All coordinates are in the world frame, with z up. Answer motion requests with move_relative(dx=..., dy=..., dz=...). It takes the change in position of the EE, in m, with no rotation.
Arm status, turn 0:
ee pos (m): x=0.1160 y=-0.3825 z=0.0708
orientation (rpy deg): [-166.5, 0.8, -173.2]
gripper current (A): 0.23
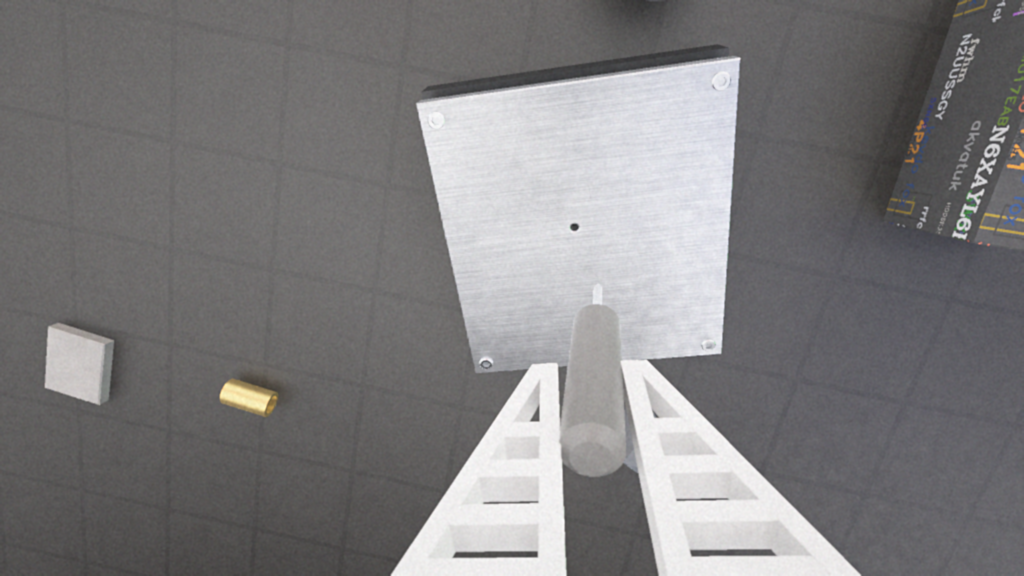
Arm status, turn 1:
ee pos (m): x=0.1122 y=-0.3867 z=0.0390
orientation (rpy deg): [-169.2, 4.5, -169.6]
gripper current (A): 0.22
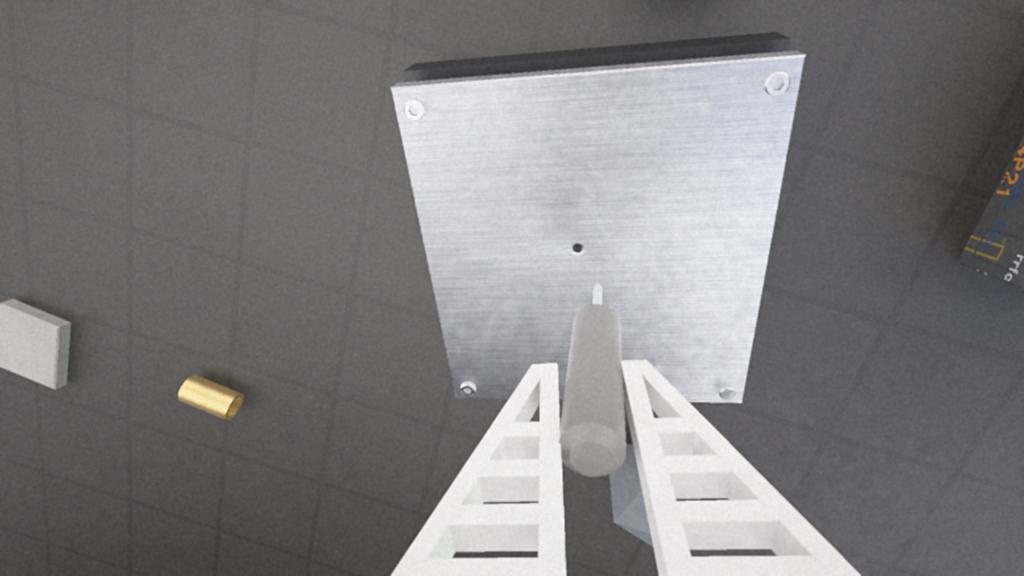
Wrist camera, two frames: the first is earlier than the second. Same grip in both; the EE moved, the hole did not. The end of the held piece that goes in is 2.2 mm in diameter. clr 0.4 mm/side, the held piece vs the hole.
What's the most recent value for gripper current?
0.22 A
